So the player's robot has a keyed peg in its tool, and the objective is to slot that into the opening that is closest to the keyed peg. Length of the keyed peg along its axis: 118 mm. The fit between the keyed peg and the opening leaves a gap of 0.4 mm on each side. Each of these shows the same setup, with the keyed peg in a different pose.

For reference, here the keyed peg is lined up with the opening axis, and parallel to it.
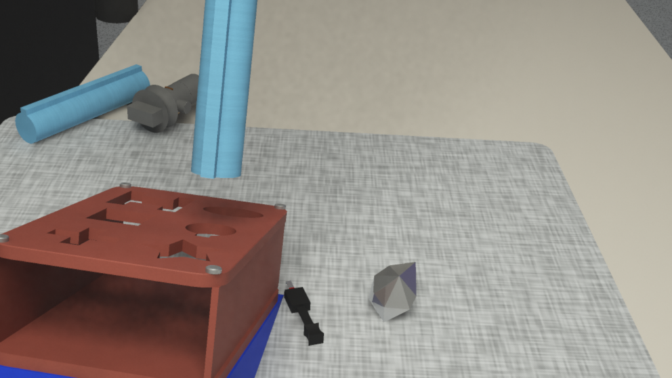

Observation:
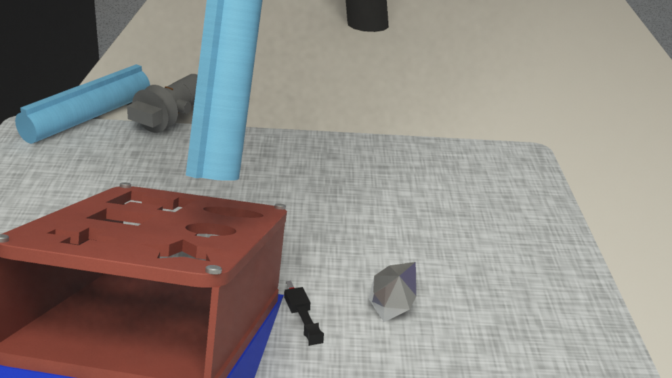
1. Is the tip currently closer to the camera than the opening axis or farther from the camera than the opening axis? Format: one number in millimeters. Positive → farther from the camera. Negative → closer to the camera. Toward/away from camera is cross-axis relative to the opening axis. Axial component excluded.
-11.1
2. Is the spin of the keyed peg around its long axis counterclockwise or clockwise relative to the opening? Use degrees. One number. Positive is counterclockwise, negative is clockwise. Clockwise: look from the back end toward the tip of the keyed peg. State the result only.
-25

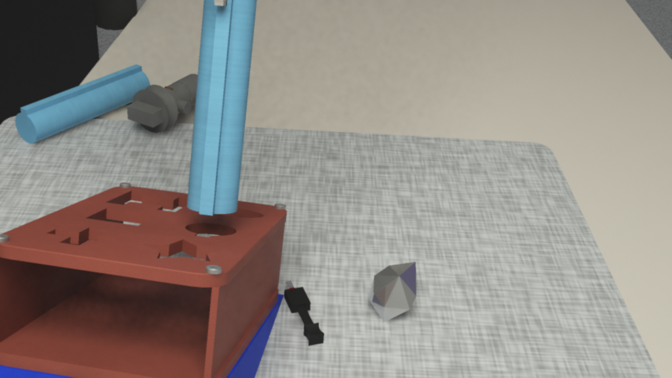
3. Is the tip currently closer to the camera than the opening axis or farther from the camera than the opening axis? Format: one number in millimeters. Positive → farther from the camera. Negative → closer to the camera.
-3.1
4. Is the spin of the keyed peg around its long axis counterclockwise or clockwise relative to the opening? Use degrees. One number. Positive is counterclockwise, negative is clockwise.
5

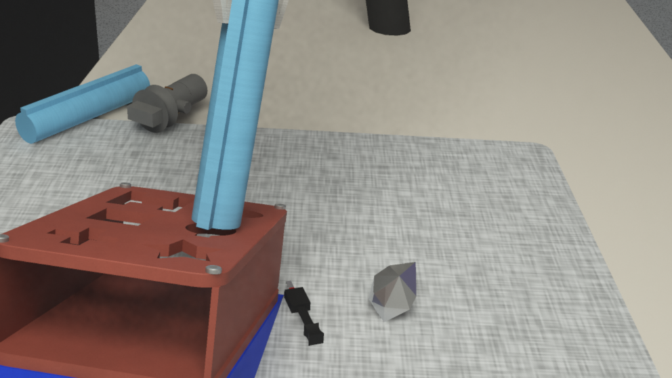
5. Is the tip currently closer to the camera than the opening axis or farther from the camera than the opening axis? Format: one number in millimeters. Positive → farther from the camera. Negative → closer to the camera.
1.9
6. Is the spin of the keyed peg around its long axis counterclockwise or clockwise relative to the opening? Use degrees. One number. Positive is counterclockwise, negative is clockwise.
-9
